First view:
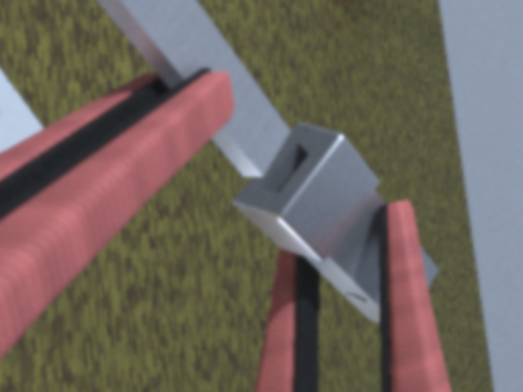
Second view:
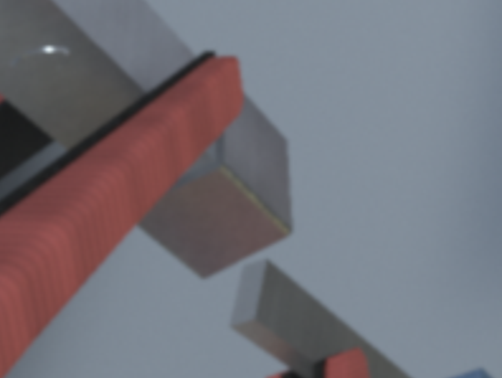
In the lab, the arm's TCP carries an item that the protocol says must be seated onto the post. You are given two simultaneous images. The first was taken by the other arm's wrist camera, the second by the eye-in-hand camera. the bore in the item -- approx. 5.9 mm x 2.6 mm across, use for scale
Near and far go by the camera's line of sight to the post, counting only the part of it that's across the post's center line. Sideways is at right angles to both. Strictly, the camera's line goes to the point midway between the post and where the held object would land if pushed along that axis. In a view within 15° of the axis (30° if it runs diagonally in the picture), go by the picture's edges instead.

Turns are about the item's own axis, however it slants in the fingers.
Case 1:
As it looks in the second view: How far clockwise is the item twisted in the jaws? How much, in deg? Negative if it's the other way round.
-31.5
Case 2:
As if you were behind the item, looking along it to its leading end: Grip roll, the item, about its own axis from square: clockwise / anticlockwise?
anticlockwise
